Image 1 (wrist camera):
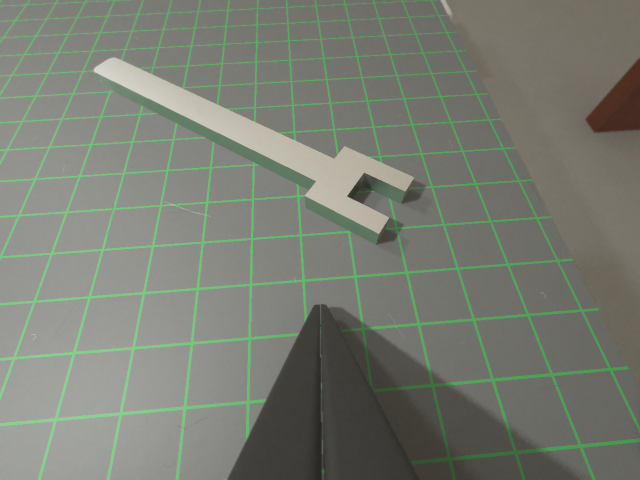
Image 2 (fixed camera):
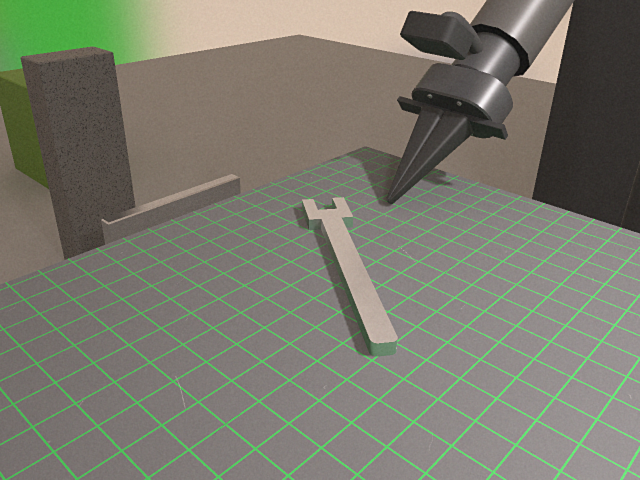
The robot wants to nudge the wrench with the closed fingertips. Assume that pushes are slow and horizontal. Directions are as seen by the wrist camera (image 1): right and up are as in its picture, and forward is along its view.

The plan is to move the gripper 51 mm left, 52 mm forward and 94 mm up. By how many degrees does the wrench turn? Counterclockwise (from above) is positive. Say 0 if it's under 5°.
0

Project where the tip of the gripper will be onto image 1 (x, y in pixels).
(234, 131)

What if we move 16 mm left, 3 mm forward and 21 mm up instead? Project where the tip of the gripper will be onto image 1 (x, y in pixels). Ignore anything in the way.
(283, 260)
